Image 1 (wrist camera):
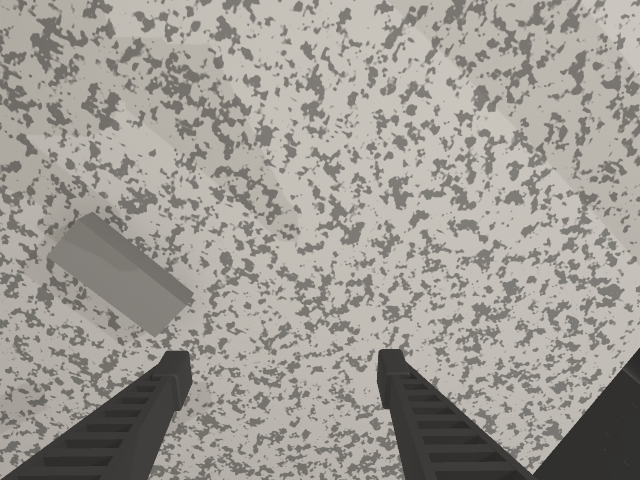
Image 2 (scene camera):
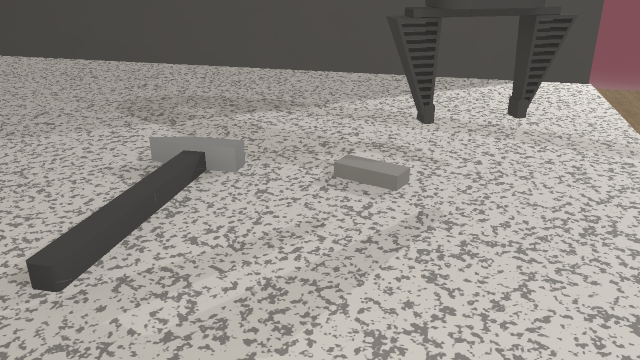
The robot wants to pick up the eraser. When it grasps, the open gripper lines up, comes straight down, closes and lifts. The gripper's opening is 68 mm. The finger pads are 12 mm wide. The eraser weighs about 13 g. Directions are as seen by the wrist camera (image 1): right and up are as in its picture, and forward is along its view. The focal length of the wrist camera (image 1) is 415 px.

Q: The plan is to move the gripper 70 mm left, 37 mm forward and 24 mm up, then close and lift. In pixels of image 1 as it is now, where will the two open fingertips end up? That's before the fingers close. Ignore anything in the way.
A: [62, 289] and [212, 288]

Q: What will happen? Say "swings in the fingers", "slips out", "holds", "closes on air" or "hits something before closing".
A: holds

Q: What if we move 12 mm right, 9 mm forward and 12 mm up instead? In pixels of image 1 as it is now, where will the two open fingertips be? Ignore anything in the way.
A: [228, 329] and [404, 329]

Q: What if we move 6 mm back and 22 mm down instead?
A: [185, 434] and [379, 432]

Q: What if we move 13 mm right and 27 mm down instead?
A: [226, 442] and [412, 440]

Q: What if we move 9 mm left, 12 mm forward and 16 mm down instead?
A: [178, 399] and [351, 398]

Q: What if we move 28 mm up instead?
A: [191, 289] and [377, 289]

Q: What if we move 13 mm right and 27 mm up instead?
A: [226, 291] and [412, 291]

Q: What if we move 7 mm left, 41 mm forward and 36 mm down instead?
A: [204, 418] and [350, 416]
